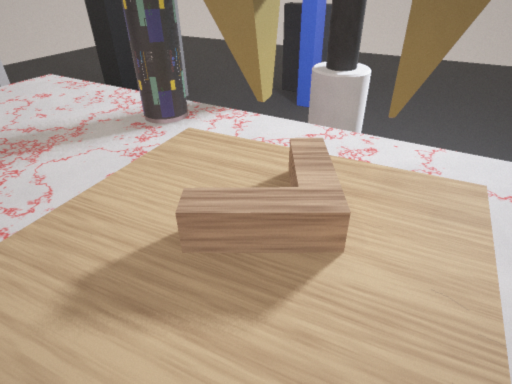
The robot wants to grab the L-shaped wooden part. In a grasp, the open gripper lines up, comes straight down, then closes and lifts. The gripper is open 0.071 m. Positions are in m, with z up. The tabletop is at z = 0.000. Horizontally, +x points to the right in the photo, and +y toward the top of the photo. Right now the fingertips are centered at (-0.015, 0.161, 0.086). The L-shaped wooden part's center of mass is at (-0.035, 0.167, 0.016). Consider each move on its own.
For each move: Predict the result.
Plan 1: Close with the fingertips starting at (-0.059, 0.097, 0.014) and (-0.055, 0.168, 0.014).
It's held firmly, and lifts cleanly.
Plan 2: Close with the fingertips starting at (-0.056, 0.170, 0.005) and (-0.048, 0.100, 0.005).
It's held firmly, and lifts cleanly.
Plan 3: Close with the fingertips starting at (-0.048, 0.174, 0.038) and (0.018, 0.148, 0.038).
The fingers miss it, and close on air.
